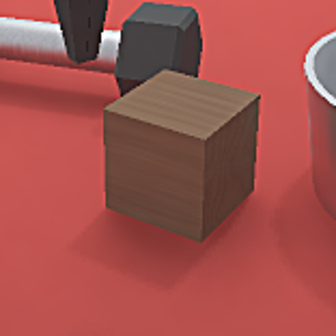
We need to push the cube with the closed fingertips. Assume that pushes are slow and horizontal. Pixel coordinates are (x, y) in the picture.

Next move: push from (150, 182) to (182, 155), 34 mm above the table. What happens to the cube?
It slides, and turns counterclockwise by about 10° (seen from above).
